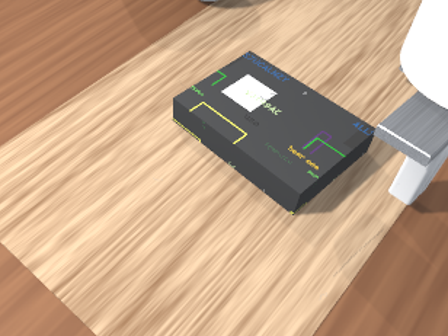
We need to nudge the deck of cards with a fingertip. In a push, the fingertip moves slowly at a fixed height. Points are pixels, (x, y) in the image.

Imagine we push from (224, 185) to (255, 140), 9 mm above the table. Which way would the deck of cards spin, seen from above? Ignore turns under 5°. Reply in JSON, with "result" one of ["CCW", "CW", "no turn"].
{"result": "no turn"}
